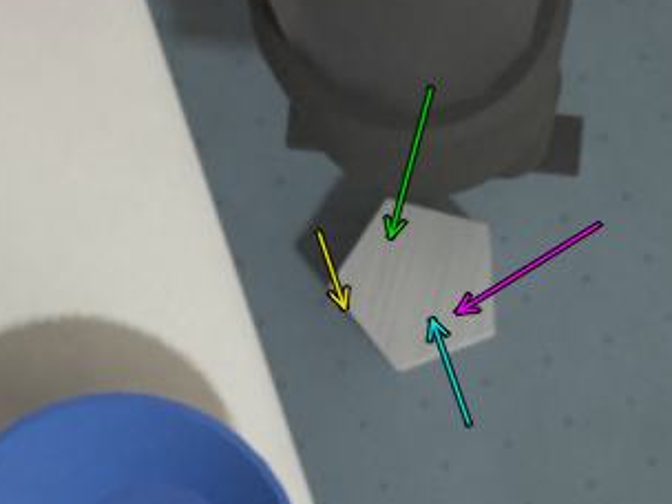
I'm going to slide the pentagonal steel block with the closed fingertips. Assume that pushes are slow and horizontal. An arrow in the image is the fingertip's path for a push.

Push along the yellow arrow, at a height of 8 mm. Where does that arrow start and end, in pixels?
From [318, 232] to [344, 307]

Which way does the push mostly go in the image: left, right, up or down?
down

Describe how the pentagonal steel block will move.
It slides, and turns counterclockwise by about 25° (seen from above).
